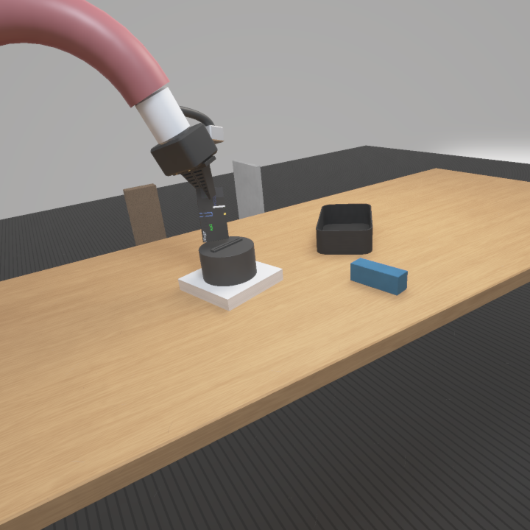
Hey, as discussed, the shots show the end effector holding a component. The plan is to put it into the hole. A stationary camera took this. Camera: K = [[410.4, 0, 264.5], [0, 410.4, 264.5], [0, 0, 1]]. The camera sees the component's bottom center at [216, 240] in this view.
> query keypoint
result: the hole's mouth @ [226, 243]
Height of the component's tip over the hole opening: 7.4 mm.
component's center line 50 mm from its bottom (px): [212, 210]
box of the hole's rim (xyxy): [213, 238, 239, 249]
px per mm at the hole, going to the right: 0.6
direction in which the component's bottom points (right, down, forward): [0.12, 0.99, 0.12]
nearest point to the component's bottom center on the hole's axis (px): [226, 239]
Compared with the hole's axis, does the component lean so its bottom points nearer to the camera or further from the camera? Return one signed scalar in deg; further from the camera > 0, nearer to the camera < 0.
-17
